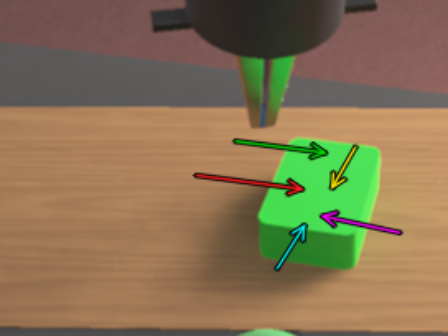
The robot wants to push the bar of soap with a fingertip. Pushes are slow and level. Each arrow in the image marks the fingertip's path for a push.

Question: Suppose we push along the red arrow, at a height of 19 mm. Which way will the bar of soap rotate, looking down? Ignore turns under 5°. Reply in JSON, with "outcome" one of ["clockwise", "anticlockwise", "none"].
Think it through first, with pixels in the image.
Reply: The push goes from [195, 175] to [301, 189].
In the image, it goes mostly right.
The center of mass is at [321, 200]. Projected to the push's height, it's at [321, 191].
The push's line passes through the center of mass.
Pushing right, through the center of mass, slides it with almost no turn.
Answer: {"outcome": "none"}
